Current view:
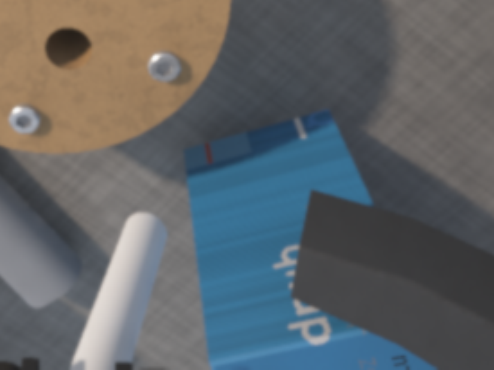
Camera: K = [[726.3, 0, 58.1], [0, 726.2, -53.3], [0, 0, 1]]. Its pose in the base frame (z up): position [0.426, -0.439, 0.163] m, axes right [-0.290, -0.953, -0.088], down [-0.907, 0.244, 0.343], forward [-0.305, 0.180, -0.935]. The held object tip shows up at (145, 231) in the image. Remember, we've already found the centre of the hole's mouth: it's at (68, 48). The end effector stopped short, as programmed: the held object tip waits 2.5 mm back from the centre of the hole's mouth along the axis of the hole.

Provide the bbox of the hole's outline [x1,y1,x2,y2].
[45, 27, 92, 69]
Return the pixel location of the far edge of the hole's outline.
(68, 69)
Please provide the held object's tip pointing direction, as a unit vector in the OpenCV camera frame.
[0.30, -0.22, 0.93]
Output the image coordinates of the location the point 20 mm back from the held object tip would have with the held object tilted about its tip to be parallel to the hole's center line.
(148, 316)
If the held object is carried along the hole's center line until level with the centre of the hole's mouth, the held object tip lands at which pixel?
(145, 222)
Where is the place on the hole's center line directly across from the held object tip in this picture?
(67, 55)
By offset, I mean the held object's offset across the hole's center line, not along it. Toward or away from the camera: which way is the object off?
Away from the camera
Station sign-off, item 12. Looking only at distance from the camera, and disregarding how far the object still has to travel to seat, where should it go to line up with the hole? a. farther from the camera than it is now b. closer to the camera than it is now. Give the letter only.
b
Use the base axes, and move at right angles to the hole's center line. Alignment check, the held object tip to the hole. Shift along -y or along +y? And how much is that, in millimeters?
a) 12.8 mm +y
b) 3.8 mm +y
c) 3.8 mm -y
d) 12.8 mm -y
b
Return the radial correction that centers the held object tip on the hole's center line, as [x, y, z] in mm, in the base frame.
[40.4, 3.8, 0.0]
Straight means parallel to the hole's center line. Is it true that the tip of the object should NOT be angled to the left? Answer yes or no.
no
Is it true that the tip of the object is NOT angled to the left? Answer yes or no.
yes
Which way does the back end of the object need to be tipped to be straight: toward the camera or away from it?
The back end needs to be tipped away from the camera.
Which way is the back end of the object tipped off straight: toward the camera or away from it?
The back end is tipped toward the camera.
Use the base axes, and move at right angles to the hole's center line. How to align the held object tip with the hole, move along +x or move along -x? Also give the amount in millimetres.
40.4 mm +x
